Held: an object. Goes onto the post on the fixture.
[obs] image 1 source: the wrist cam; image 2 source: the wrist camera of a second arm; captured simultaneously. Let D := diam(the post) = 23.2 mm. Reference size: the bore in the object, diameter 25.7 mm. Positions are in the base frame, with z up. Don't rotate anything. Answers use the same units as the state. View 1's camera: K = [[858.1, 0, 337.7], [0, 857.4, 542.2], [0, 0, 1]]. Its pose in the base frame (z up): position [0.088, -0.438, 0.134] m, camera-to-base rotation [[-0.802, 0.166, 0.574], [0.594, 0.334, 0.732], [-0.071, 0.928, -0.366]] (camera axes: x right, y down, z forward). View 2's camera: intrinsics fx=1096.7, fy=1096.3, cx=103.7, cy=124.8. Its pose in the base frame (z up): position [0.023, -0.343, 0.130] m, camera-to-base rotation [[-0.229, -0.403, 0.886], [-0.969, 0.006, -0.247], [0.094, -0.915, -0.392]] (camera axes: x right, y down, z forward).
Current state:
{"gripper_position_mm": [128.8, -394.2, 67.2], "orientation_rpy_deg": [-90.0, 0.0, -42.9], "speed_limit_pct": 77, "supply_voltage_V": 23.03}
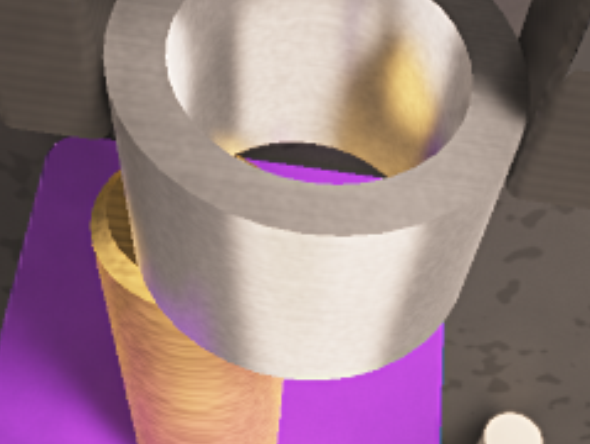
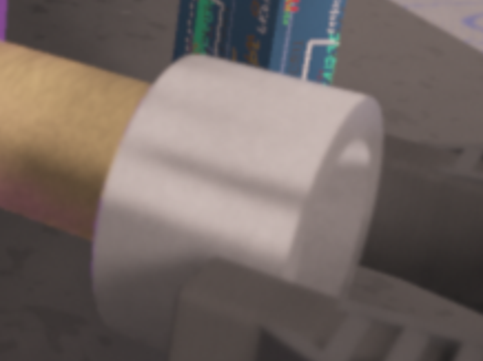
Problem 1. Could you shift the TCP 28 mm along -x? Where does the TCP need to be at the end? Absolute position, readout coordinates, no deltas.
[100.8, -394.2, 67.2]
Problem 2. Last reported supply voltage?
23.03 V
